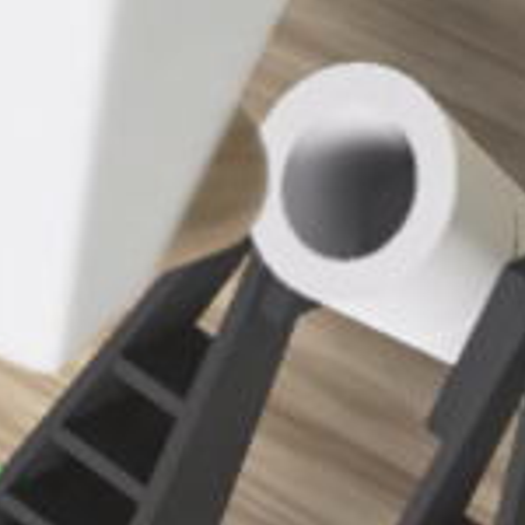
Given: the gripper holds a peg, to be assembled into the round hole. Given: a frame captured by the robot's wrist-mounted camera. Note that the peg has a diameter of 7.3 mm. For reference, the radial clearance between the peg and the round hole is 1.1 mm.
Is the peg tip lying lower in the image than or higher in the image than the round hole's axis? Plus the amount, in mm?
5.2 mm lower
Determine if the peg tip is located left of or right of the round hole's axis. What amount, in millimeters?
1.3 mm right
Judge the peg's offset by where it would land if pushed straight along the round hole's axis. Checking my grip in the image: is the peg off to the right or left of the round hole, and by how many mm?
Right, 1.3 mm
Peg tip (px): (201, 172)
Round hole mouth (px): (348, 184)
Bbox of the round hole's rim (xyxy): [280, 105, 418, 261]
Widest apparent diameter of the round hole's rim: 158 px
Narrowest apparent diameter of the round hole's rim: 136 px
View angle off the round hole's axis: 20.4°
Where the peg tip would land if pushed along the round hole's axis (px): (366, 268)
